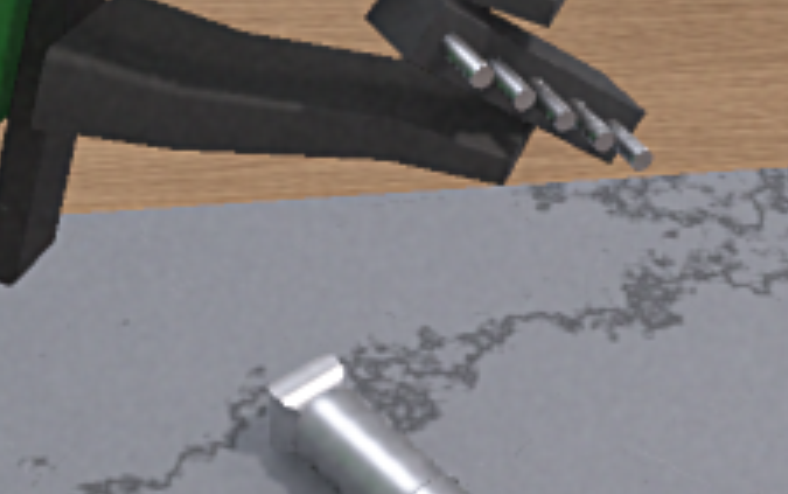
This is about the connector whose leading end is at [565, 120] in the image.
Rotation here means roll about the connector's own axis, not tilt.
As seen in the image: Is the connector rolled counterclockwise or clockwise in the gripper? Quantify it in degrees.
24° clockwise

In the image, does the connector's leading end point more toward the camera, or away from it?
Toward
